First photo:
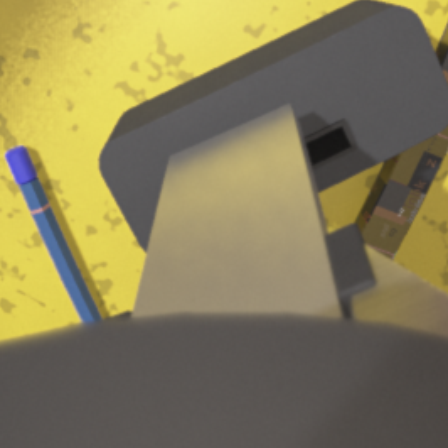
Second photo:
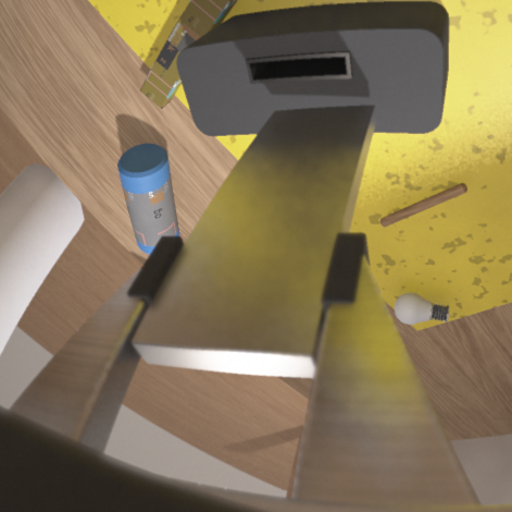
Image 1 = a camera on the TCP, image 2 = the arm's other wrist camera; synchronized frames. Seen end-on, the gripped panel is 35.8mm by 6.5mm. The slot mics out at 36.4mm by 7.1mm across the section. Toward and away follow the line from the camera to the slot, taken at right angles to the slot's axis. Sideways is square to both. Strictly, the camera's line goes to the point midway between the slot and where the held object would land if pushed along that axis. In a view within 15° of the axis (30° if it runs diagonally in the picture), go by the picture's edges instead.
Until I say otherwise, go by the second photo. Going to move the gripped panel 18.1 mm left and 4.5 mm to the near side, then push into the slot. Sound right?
No. Tilt the gripped panel's tail end 7° to the far side, pivoting on its tip. Then make that move, and slide it straight in.

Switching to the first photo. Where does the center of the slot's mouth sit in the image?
[289, 163]

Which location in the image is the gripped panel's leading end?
[234, 140]

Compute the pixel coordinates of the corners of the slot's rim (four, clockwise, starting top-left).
[226, 180], [342, 125], [351, 146], [237, 201]

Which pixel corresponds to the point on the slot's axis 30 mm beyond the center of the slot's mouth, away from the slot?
[304, 200]

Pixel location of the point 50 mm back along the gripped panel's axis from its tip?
[233, 230]

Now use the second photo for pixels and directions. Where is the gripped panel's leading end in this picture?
[324, 115]

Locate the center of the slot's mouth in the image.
[296, 68]

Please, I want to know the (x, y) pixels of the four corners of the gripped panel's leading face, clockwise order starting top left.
[274, 110], [375, 104], [376, 121], [278, 126]

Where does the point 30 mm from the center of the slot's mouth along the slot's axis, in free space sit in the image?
[262, 107]

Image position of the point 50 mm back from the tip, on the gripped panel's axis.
[285, 195]

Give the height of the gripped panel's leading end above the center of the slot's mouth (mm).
7.6 mm

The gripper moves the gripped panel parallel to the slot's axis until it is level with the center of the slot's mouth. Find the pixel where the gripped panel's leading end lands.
[330, 105]

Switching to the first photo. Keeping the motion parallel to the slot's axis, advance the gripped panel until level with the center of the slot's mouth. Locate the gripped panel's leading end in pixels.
[233, 133]

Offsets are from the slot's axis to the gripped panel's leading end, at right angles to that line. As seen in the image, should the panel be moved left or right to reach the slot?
Right

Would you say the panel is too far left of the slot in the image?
Yes
